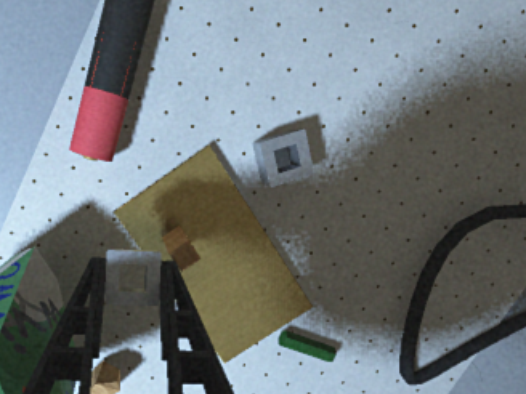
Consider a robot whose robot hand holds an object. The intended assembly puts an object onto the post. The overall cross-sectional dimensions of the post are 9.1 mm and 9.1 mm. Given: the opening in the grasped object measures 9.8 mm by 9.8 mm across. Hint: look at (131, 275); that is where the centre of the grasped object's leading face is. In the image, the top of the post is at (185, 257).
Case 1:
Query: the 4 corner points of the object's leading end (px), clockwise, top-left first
(107, 248), (158, 250), (155, 301), (105, 299)
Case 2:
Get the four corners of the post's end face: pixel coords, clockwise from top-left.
(172, 254), (187, 244), (198, 259), (182, 269)
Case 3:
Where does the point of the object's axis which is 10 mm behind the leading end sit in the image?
(132, 277)
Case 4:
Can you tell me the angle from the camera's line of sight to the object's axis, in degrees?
5.6
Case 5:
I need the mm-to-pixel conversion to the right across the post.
2.6
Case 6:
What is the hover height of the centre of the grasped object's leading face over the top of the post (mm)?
2
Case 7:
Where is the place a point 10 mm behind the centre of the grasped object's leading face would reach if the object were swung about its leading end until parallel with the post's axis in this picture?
(132, 283)
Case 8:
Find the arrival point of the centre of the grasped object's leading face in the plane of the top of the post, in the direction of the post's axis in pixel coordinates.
(131, 273)
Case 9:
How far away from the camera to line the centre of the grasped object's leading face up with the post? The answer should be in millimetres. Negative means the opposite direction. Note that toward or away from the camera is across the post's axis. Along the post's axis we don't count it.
-1
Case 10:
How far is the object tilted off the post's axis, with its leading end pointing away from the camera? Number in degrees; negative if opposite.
11.9
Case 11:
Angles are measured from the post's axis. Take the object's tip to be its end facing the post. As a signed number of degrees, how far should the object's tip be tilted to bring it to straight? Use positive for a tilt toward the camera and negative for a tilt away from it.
+11.9°
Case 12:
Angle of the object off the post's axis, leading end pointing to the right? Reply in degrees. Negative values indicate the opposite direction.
-4.0
